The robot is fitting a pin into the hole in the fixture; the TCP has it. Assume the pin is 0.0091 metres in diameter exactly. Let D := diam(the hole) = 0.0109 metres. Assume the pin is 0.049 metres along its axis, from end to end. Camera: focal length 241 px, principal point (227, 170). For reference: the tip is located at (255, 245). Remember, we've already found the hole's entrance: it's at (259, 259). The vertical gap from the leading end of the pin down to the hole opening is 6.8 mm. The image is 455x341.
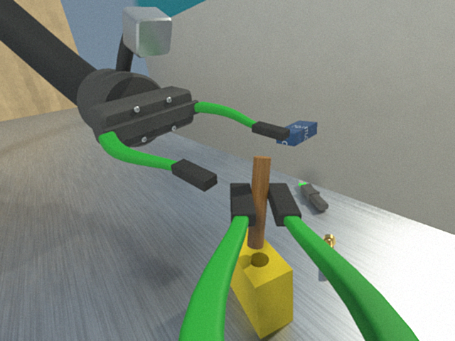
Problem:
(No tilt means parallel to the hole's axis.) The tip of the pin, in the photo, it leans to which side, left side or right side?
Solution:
left

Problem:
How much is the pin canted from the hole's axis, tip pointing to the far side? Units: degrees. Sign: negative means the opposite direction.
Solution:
-15

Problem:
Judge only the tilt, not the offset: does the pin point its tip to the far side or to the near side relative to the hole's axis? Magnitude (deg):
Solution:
Near side, 15°

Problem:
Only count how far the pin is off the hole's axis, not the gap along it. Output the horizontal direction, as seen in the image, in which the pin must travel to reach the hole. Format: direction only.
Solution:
right

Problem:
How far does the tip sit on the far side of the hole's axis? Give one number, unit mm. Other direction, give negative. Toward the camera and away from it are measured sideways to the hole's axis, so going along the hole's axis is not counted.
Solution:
3.8

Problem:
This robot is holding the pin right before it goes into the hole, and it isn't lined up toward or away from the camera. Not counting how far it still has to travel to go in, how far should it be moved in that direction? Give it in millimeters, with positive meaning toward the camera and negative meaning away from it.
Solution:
+3.8 mm
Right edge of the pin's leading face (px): (263, 246)
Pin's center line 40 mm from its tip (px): (260, 174)
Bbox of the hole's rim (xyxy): [249, 252, 268, 267]
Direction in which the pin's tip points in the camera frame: [-0.05, 0.98, 0.19]
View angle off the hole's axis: 44°
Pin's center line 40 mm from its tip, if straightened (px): (249, 181)
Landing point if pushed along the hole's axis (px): (255, 254)
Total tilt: 17°
